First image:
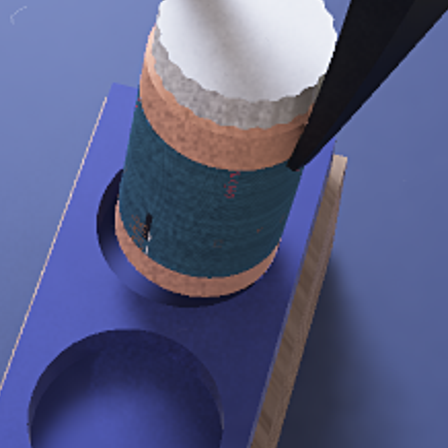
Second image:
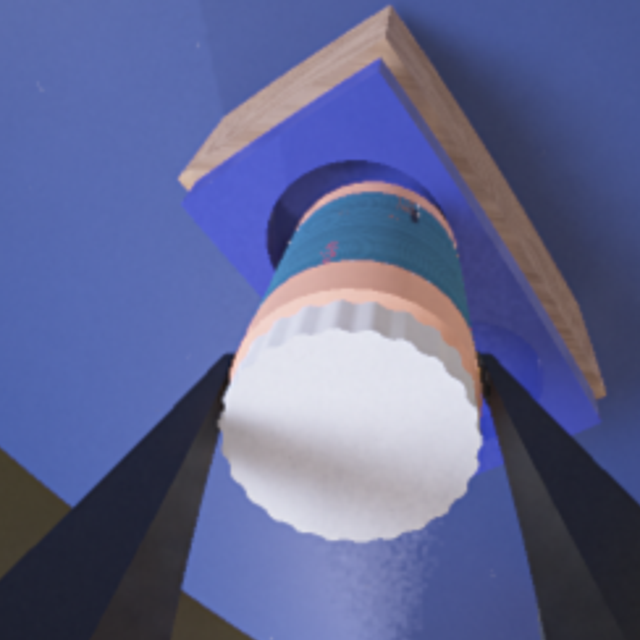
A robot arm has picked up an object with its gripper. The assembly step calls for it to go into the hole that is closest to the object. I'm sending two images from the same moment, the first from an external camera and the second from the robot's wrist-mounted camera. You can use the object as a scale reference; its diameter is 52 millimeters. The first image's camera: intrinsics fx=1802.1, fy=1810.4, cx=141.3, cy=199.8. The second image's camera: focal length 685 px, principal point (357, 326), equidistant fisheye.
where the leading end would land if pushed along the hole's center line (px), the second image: (375, 251)
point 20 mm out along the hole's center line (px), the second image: (352, 279)
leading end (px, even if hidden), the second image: (374, 261)
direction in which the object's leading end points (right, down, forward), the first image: [-0.12, 0.57, 0.81]
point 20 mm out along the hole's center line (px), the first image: (189, 192)
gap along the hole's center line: 6.3 mm
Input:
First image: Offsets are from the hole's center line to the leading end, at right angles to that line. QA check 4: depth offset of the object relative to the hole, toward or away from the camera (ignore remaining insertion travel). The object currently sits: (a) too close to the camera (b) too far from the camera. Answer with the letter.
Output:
a
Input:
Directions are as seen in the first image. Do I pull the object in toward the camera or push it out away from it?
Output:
Push it out away from the camera, 5.5 mm.
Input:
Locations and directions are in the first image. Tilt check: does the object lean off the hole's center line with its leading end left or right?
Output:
left
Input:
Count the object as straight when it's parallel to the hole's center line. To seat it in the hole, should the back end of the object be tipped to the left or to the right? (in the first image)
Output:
left
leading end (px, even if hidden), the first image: (196, 229)
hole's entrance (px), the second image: (357, 246)
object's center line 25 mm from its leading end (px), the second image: (369, 293)
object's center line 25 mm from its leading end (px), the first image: (208, 183)
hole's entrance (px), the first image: (189, 223)
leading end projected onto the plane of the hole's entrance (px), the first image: (196, 238)
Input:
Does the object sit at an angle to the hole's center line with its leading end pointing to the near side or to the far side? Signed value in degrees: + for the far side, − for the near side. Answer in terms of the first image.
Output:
-6
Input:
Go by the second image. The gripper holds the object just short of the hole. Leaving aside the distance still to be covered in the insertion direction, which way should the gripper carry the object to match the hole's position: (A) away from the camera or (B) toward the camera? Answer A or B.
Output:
B
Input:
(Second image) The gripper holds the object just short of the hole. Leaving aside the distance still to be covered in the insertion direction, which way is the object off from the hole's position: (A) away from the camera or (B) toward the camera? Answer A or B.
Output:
A
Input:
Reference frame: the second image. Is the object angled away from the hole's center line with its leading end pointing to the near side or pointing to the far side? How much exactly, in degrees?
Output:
10 degrees to the far side
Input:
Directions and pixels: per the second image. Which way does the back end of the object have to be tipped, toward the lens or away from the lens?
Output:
Away from the lens
